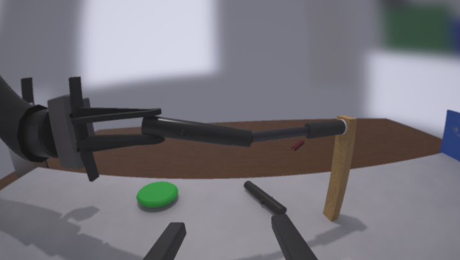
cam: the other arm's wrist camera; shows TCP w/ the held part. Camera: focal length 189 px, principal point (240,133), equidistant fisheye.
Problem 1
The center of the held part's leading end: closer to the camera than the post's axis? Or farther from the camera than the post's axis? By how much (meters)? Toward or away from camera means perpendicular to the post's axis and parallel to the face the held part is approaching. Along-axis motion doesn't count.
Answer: Hard to tell from this view: somewhere between 0.0060 m closer and 0.0070 m farther. I'd look again from closer, or from another side.
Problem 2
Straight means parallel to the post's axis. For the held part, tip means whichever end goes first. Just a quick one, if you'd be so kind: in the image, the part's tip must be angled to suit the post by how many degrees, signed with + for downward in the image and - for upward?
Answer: -13°
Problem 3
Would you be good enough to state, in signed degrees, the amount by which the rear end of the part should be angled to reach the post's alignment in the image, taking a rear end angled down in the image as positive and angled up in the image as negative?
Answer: +13°
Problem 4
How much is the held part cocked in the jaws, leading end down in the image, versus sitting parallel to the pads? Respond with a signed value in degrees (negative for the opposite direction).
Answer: 14
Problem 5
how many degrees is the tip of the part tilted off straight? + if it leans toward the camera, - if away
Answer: -3°
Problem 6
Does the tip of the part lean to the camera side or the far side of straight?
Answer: It leans to the far side, by 3°.
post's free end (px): (251,137)
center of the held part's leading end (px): (249,138)
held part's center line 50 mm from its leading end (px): (188,130)
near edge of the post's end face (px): (252,137)
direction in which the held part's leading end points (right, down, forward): [0.96, 0.13, 0.26]
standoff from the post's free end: 0.0018 m
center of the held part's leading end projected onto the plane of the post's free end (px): (251,138)
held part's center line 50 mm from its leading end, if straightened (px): (188,145)
